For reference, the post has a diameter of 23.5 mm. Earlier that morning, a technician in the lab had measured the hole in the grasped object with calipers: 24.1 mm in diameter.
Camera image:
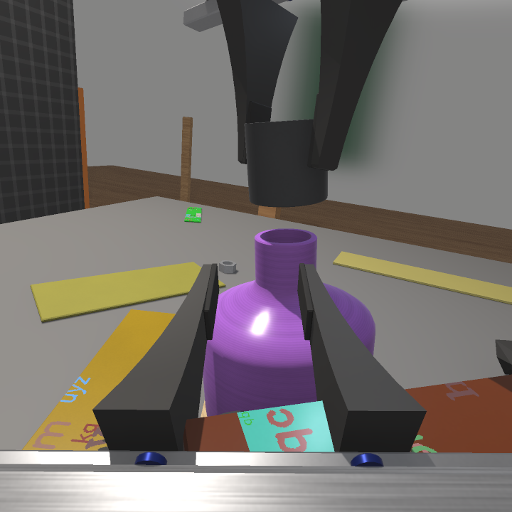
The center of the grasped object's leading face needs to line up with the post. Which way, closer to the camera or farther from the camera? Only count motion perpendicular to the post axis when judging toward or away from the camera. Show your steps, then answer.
Leading end at [288, 198], post at [285, 235]
Gap along the axis ≈ 13.5 mm
Pushed straight on, it lands at [287, 233]
Its miss has a component of 2.5 px farther from the camera
Scale that way ≈ 0.7 px/mm
Offset = 2.5 / 0.7 = 3.6 mm
So: closer
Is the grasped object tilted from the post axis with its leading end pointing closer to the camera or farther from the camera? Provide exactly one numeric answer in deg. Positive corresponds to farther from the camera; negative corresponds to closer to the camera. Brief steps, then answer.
If it were straight, the grasped object would be seen about 80° from end-on
It's seen about 78° from end-on
Its rear end leans 80 - 78 = 2° closer to the camera, so its leading end points farther from the camera
So: 2
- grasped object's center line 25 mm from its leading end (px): [286, 127]
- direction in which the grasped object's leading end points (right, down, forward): [0.06, 0.93, 0.35]
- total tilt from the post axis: 3°
